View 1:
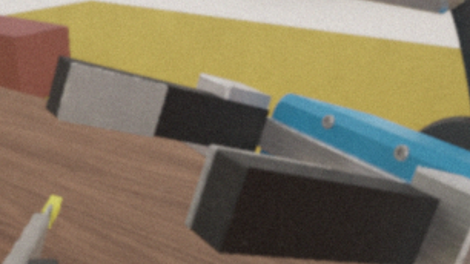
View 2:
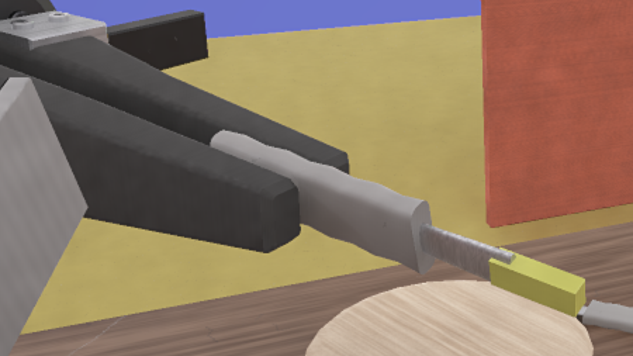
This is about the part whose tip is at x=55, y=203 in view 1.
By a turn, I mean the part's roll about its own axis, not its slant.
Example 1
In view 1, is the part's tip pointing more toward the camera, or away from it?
away
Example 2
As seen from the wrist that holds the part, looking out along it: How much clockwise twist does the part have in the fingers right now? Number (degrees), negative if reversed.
17
